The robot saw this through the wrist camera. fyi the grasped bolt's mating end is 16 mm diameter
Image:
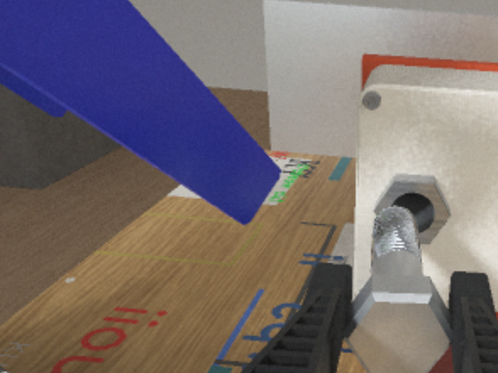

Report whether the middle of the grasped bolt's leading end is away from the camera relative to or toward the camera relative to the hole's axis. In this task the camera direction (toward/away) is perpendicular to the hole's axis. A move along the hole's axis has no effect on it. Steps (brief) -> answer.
Tip at x=395, y=226, hole at x=412, y=213
Gap along the axis ≈ 19.5 mm
Pushed straight in, it lands at x=397, y=205
Its miss has a component of 7.7 px toward the camera
Scale that way ≈ 2.41 px/mm
Offset = 7.7 / 2.41 = 3.2 mm
Answer: Toward
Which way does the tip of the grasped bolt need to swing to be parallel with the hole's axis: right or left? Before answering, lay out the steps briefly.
Tip at x=395, y=226
50 mm back along its center line: x=397, y=301
If it were straight, that would be at x=387, y=301
The difference has a component of 10.3 px right
At about 3.65 px/mm, that's 10.3 / 3.65 = 2.8 mm
Its tail end leans asin(2.8 / 50) = 3° that way, so its tip points left
Answer: Right
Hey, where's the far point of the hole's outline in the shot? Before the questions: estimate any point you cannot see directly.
x=410, y=234
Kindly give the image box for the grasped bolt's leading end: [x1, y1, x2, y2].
[374, 207, 415, 244]
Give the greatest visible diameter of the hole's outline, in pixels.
45
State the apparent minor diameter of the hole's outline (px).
41
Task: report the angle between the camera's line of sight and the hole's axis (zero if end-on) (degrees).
23
